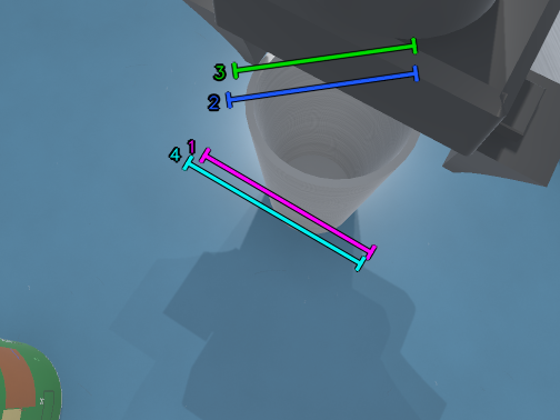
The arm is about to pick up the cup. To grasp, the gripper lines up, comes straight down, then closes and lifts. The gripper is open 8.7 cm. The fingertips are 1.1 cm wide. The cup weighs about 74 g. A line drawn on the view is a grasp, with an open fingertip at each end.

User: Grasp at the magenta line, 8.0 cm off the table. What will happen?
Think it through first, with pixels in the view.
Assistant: Open fingertips: [204, 155] and [370, 252]
Way in: clear.
The fingers overlap it by 3.0 cm from their tips.
They meet a corner or a slope.
That's too steep for friction to hold.
Answer: It slips out as the fingers close.
